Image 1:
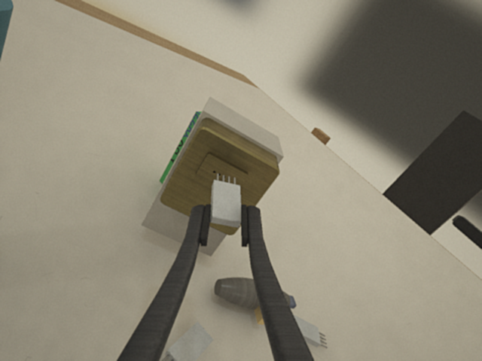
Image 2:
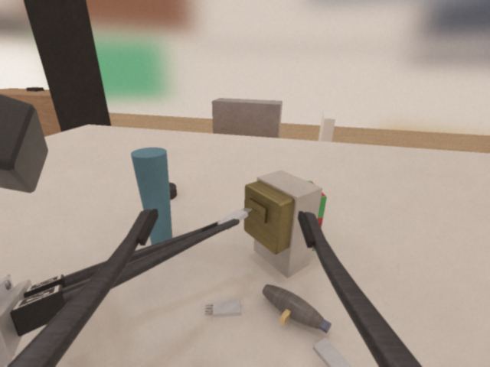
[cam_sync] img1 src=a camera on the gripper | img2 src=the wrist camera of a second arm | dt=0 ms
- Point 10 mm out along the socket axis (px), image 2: [246, 214]

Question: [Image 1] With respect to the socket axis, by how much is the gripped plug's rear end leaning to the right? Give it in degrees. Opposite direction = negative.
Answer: 5
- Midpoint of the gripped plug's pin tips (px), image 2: [248, 208]
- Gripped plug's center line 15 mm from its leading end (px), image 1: [225, 200]
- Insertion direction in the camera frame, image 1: [0.02, -0.48, 0.88]
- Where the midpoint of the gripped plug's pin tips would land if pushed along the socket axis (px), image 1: [227, 168]

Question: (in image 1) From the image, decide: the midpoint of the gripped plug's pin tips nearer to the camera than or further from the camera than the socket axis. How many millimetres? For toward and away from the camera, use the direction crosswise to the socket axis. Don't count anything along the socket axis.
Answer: 4.6 mm nearer

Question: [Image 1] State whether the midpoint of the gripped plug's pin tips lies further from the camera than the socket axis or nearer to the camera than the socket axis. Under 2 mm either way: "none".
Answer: Nearer
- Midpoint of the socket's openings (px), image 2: [255, 210]
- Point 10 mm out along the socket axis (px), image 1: [219, 186]
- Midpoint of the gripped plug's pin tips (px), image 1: [226, 176]
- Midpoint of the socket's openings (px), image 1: [221, 176]
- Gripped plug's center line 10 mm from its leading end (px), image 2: [238, 215]

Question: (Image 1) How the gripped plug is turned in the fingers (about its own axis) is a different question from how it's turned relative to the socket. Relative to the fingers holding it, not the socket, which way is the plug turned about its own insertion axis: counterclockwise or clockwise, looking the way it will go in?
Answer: Clockwise

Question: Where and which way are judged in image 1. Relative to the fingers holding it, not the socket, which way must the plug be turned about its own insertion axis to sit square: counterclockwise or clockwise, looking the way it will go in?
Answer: Counterclockwise

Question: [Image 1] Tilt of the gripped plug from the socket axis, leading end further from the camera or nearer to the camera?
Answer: Nearer

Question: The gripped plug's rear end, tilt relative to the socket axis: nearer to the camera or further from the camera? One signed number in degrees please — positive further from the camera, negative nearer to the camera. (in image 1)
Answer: 11

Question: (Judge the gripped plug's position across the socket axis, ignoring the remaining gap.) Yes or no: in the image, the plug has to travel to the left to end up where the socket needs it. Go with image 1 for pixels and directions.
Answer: Yes

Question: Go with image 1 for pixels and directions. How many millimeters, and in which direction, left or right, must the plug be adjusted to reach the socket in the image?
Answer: 2.1 mm, left
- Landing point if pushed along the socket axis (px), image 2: [256, 205]

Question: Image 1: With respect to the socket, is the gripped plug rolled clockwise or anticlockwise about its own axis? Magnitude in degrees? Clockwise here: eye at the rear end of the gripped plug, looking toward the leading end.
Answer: 13 degrees anticlockwise

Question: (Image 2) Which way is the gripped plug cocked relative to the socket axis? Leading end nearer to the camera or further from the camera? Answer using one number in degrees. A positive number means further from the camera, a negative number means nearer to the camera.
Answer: 1

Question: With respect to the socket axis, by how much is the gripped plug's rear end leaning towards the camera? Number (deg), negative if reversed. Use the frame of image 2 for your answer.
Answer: 1
